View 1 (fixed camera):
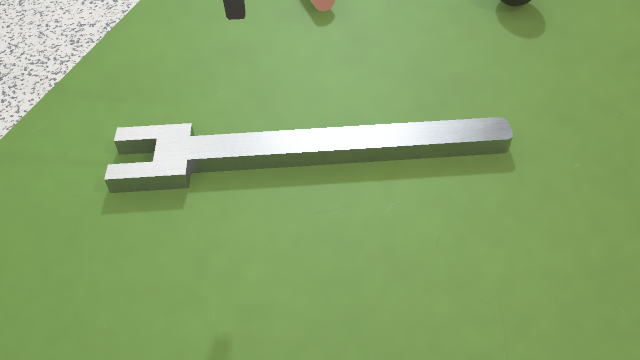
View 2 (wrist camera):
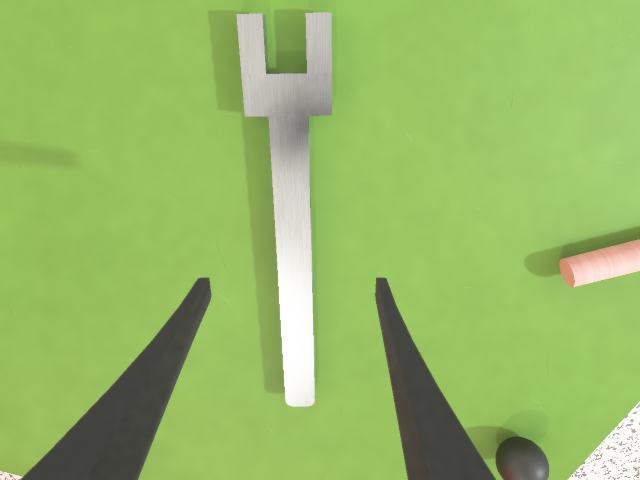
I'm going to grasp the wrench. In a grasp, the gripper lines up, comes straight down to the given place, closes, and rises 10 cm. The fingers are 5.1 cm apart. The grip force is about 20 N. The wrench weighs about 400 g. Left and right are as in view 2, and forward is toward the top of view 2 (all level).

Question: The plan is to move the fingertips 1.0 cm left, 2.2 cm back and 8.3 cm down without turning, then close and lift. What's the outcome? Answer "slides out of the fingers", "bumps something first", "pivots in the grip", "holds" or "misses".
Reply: misses

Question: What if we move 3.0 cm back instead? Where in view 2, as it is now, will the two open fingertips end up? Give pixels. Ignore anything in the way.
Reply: (219, 364) and (370, 365)

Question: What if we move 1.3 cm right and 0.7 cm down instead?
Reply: (255, 276) and (412, 276)

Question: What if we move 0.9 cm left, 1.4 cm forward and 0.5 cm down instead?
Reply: (179, 239) and (345, 239)

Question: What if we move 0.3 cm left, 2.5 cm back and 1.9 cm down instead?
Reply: (222, 319) and (358, 319)
